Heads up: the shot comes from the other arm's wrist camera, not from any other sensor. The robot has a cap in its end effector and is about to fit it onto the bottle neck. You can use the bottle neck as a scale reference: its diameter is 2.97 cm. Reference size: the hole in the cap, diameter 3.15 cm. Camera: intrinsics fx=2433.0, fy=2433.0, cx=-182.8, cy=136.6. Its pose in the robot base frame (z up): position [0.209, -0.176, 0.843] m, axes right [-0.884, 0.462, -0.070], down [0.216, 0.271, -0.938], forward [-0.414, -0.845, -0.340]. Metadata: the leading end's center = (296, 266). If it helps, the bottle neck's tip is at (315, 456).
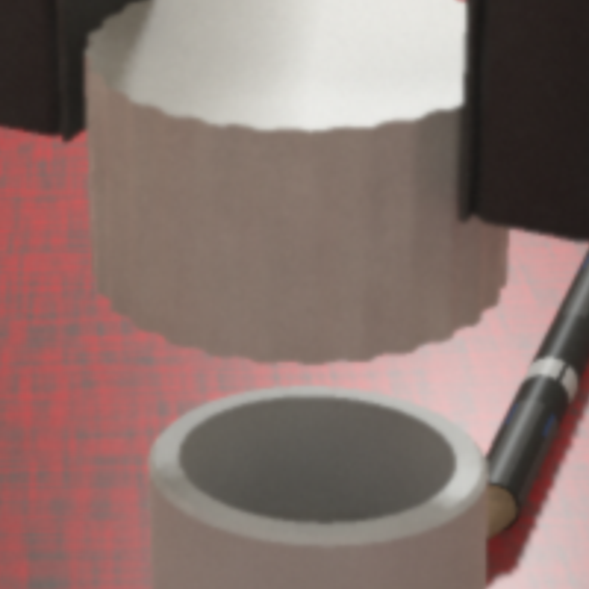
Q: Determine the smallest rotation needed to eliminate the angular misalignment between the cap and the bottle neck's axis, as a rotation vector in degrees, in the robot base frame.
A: [3, -2, 0]
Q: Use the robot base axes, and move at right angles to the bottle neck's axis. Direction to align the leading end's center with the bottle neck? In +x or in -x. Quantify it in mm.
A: +x, 4.3 mm
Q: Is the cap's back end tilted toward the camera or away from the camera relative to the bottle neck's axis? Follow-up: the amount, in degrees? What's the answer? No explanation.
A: Toward, 3.4 degrees
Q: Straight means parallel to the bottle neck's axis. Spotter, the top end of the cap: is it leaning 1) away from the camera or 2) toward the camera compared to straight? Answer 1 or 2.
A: 2
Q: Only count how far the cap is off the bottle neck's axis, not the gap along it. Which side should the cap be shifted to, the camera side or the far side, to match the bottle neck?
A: The camera side, 9.1 mm.
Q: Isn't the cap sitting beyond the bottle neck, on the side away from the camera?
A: Yes
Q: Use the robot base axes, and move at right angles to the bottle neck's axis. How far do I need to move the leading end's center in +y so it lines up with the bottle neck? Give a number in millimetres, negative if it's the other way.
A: 8.2
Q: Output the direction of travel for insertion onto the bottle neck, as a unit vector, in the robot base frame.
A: [0.00, 0.00, -1.00]
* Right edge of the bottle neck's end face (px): (480, 460)
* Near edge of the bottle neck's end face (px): (316, 535)
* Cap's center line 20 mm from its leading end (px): (297, 62)
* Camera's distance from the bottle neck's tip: 22.3 cm
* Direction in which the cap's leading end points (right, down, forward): [0.07, 0.92, 0.40]
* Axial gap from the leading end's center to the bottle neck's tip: 14.5 mm
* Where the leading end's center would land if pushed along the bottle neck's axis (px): (296, 410)
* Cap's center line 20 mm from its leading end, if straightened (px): (295, 57)
